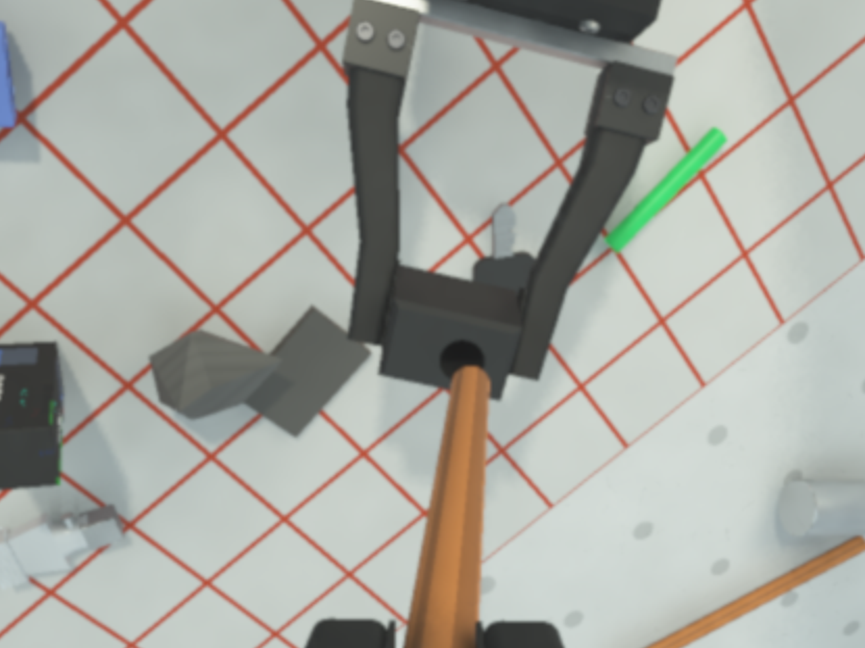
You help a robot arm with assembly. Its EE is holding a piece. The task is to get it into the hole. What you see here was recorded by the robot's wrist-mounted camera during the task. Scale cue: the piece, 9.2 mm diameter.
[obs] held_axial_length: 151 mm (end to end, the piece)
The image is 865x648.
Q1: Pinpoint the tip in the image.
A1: [470, 384]
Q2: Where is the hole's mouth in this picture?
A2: [462, 361]
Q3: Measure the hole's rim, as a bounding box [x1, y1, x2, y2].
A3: [439, 340, 484, 382]
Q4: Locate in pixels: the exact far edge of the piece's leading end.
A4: [471, 403]
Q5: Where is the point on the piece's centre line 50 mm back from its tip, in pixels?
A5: [463, 449]
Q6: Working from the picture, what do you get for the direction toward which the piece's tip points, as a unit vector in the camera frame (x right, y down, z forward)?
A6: [0.05, -0.34, 0.94]
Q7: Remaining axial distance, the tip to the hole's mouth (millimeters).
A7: 26 mm
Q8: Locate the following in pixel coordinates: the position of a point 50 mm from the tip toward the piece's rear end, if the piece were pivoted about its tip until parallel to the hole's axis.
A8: [475, 487]
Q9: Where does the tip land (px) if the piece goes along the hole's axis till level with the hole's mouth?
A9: [468, 344]
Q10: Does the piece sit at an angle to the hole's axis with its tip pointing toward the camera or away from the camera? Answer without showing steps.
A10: away
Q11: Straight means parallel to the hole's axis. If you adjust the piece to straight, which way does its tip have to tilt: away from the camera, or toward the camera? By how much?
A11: Toward the camera, 9 degrees
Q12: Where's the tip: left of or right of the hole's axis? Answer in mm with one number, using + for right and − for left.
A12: +2
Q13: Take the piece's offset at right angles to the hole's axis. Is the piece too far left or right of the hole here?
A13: right
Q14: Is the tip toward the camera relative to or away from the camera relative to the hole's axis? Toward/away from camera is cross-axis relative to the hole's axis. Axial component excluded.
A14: toward
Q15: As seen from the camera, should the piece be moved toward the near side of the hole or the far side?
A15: far
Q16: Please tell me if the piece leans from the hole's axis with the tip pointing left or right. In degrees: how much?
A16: right, 2°
